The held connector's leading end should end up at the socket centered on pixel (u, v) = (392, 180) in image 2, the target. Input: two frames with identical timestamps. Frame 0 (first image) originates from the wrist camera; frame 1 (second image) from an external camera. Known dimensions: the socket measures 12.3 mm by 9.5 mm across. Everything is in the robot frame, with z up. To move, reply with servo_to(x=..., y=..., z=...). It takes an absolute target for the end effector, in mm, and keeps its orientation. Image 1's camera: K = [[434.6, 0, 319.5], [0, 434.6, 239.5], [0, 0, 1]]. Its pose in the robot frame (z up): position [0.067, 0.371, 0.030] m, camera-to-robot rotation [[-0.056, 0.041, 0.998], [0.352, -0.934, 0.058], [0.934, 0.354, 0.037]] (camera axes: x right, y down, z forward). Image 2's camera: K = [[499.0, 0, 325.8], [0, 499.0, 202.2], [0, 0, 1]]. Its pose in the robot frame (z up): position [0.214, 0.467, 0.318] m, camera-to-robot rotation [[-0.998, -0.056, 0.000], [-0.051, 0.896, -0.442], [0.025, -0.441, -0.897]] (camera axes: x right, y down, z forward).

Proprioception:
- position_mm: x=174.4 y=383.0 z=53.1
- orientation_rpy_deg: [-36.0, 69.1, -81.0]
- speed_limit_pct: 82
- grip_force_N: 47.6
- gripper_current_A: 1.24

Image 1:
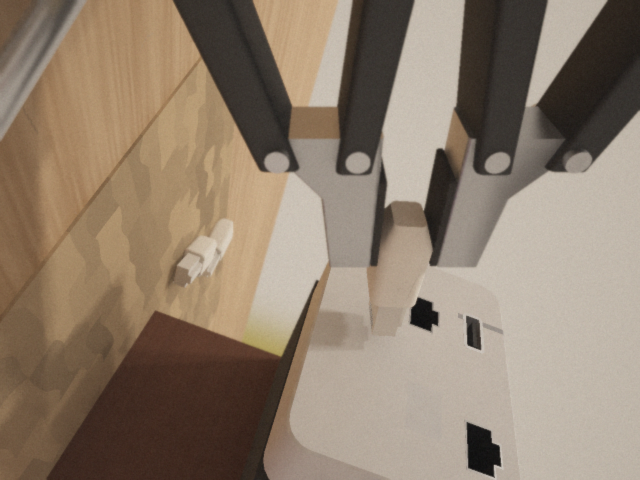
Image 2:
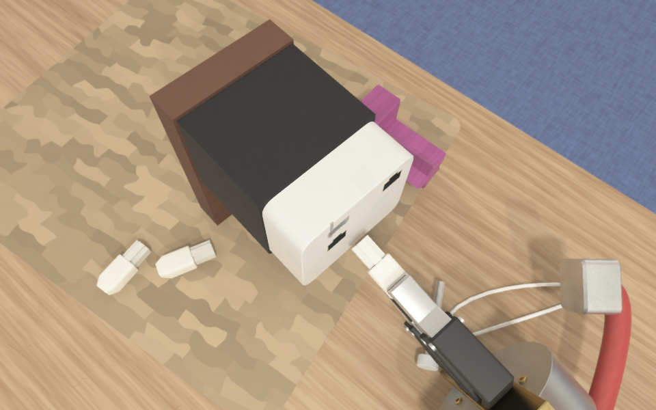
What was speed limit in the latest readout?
82%
